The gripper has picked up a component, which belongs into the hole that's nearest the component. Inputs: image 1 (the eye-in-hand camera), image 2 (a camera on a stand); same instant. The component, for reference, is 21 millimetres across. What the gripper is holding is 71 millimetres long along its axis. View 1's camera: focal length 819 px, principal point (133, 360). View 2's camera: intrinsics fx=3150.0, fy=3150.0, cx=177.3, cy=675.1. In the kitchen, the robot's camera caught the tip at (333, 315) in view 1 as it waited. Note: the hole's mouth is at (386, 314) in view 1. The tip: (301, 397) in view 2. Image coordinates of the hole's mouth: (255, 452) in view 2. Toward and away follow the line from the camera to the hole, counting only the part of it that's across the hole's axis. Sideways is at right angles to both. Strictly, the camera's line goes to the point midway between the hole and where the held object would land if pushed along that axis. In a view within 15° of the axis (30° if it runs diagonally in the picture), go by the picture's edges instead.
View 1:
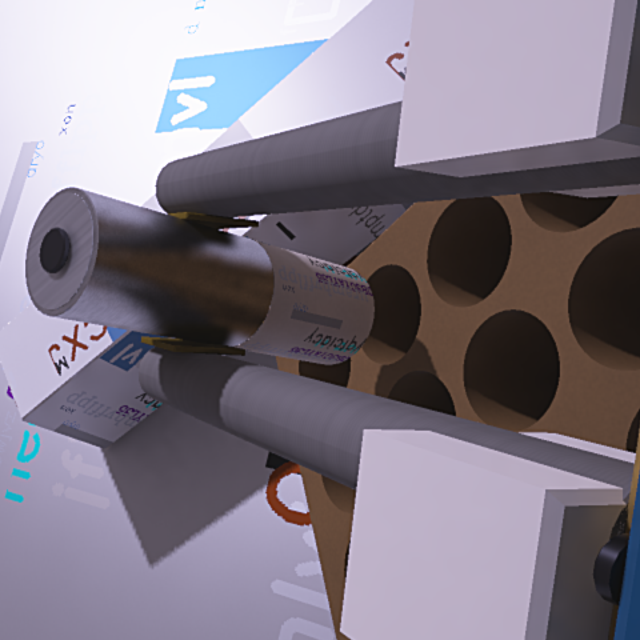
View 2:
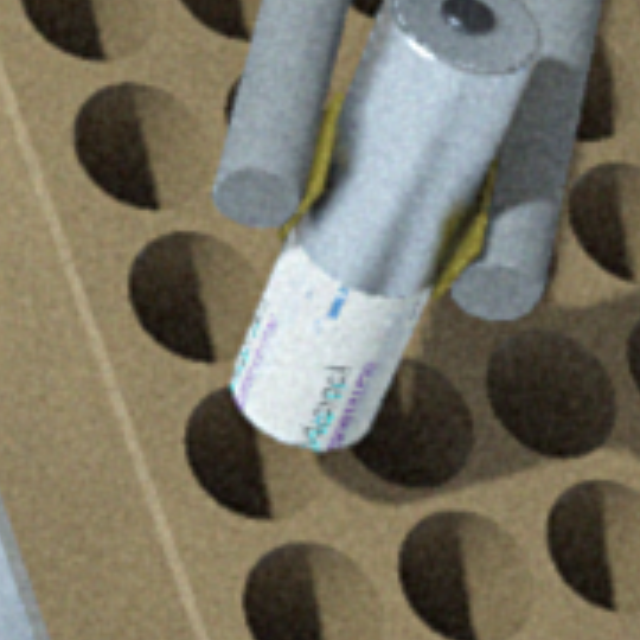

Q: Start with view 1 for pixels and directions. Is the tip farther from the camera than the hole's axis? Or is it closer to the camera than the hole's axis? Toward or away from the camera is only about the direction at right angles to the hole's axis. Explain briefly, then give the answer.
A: View 1: tip at (333, 315), hole at (386, 314)
View 2: tip at (301, 397), hole at (255, 452)
Let g be the gap along the axis, d the offset away from view 1's camera, and s the offset downward in view 1
s ≈ 1.2 mm
In view 1 it looks 10.7 mm out along the axis: 0.79 g + 0.62 d = 10.7
In view 2 it looks 10.3 mm out along the axis: 0.54 g - 0.77 d + 0.33 s = 10.3
Solving: g = 15.2 mm, d = -2.2 mm
Answer: closer

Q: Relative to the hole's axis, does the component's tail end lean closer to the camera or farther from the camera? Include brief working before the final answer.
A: If it were straight, the component would be seen about 55° from end-on
It's seen about 39° from end-on
Its tail end leans 55 - 39 = 16° closer to the camera, so its tip points farther from the camera
Answer: closer

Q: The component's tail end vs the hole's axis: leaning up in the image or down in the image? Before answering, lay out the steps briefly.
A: Tip at (333, 315)
50 mm back along its center line: (153, 273)
If it were straight, that would be at (112, 298)
The difference has a component of 27.1 px up in the image
At about 5.5 px/mm, that's 27.1 / 5.5 = 4.9 mm
Its tail end leans asin(4.9 / 50) = 6° that way, so its tip points down in the image
Answer: up

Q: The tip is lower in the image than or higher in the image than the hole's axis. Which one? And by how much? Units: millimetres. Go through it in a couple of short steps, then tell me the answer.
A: Tip at (333, 315), hole at (386, 314)
Gap along the axis ≈ 15.3 mm
Pushed straight in, it lands at (392, 320)
Its miss has a component of 5.3 px down in the image
Scale that way ≈ 4.55 px/mm
Offset = 5.3 / 4.55 = 1.2 mm
Answer: 1.2 mm lower
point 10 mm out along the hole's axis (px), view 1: (348, 311)
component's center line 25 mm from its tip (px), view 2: (356, 272)
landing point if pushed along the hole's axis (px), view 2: (265, 442)
